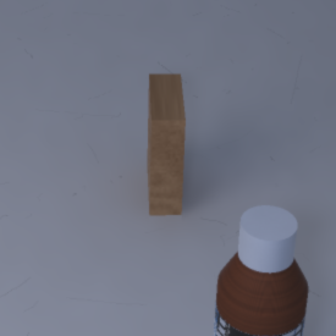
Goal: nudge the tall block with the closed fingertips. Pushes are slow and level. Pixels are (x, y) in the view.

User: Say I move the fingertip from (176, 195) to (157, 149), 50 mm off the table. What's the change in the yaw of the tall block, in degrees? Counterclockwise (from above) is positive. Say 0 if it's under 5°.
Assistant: -11
